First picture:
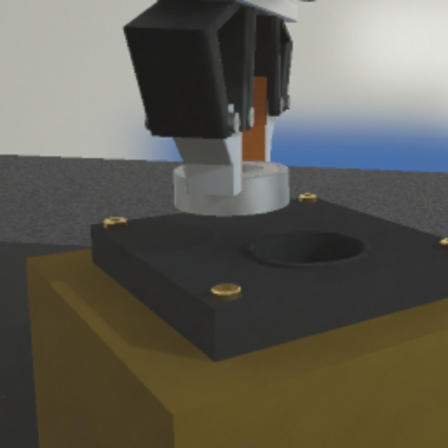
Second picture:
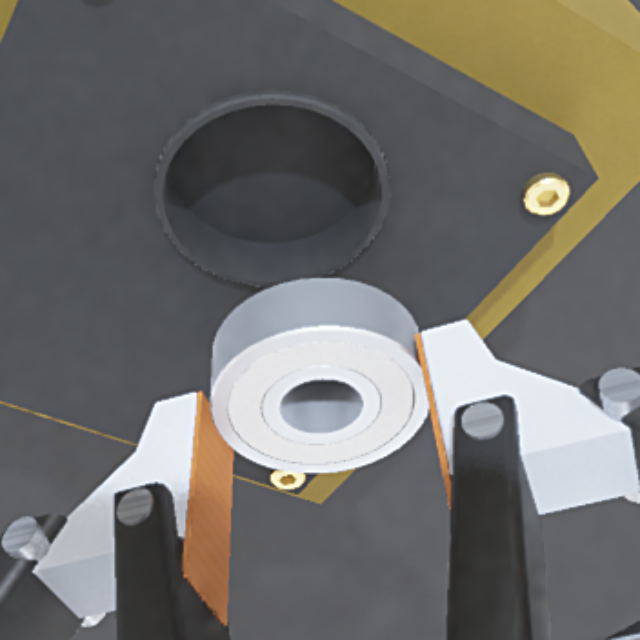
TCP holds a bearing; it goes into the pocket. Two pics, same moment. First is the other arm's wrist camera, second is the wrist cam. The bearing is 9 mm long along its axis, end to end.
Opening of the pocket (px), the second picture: [273, 200]
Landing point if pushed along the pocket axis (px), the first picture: [233, 242]
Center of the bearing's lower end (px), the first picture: [232, 202]
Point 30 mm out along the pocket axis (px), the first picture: [309, 134]
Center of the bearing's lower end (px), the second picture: [317, 355]
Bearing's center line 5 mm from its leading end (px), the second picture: [319, 382]
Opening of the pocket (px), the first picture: [308, 245]
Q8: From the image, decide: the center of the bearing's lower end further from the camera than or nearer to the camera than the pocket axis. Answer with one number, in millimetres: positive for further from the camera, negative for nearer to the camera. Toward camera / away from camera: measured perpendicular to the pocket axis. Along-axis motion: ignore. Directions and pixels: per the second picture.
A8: +19.8
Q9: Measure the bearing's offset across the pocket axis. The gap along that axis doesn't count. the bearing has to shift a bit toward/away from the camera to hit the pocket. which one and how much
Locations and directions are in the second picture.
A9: toward, 19.8 mm
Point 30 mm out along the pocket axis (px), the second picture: [276, 360]
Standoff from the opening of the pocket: 11.0 mm
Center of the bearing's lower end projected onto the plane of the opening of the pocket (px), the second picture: [313, 302]
